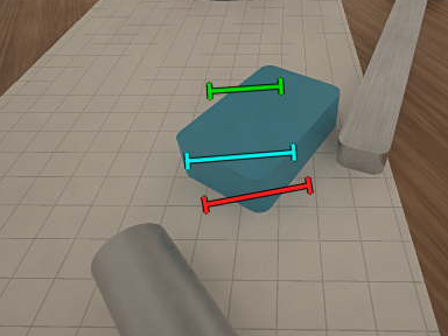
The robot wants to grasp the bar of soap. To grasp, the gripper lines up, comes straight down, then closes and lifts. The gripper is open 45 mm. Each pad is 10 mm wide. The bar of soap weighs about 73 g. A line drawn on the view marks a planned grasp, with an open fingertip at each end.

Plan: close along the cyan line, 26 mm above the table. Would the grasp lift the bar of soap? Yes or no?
No
